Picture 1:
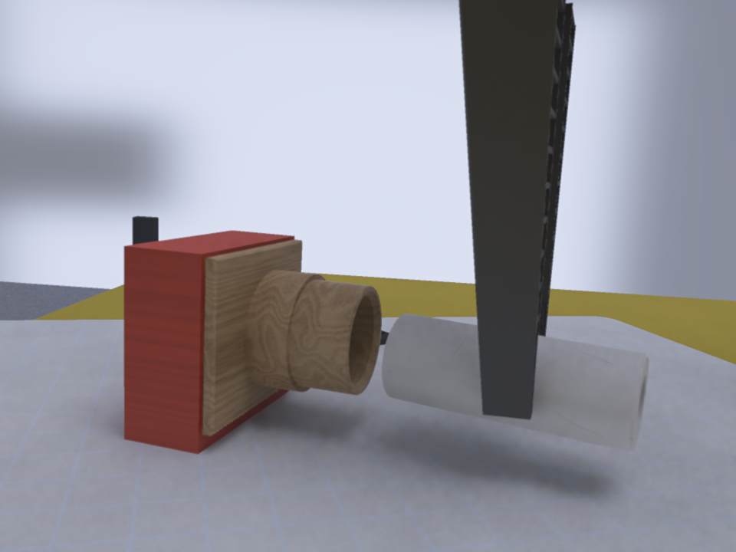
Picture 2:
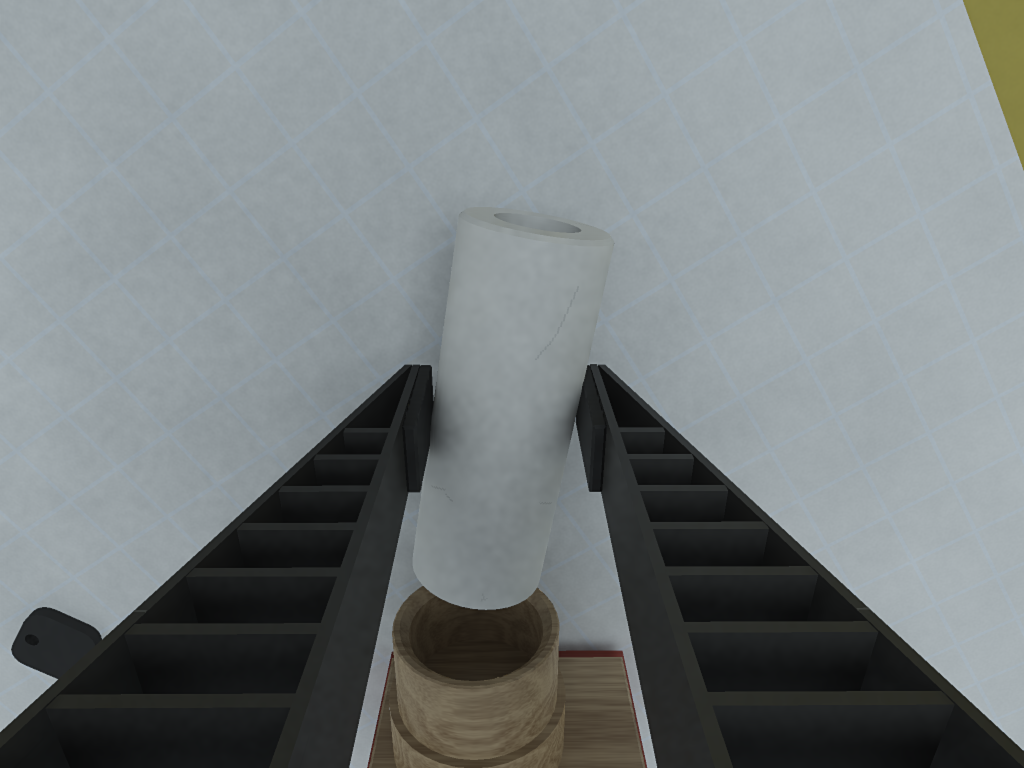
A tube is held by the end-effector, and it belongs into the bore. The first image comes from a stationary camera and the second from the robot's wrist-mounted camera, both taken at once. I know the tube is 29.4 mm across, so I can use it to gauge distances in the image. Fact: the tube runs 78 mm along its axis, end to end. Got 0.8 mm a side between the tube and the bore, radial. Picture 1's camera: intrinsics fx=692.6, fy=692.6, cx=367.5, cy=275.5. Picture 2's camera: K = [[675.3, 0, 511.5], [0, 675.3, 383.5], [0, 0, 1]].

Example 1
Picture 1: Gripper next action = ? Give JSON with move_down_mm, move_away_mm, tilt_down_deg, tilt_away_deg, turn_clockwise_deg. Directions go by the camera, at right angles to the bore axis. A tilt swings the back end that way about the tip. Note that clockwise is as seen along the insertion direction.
{"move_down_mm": -3.6, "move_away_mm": -0.8, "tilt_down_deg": -3, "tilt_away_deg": 9, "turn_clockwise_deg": 0}
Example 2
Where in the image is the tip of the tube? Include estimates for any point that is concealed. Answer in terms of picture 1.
(400, 355)
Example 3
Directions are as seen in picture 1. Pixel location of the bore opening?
(365, 340)
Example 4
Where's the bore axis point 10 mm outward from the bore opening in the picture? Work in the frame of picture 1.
(393, 344)
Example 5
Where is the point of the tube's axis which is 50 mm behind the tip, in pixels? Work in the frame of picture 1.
(546, 384)
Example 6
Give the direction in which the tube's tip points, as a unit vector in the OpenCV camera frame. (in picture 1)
[-0.88, -0.13, 0.45]
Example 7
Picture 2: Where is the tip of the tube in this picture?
(476, 565)
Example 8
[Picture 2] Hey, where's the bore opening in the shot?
(476, 621)
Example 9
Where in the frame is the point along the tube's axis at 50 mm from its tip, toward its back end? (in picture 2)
(512, 361)
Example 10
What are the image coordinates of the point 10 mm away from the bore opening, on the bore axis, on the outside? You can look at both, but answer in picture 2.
(475, 586)
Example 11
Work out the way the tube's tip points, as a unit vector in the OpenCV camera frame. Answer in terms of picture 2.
[-0.16, 0.92, 0.37]
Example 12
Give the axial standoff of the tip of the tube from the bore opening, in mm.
13 mm
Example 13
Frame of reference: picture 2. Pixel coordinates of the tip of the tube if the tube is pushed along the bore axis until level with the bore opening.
(477, 610)
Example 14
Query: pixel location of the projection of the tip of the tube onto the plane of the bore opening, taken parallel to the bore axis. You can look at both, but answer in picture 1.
(365, 350)
